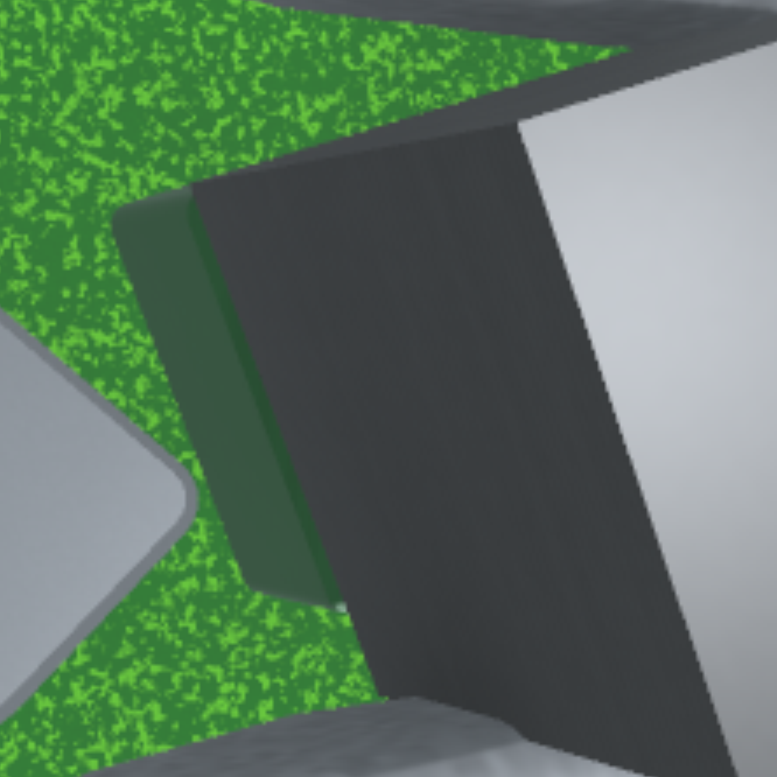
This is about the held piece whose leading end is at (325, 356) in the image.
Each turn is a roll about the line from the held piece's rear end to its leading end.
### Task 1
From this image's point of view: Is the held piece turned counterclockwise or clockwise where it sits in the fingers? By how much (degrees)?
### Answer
Counterclockwise, 19°

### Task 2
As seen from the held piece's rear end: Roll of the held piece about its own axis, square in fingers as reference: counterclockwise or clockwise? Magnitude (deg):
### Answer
Counterclockwise, 19°

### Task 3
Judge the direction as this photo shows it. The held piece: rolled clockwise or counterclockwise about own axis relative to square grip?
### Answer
Counterclockwise

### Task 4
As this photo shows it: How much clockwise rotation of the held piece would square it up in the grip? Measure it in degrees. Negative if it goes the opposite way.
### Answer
19
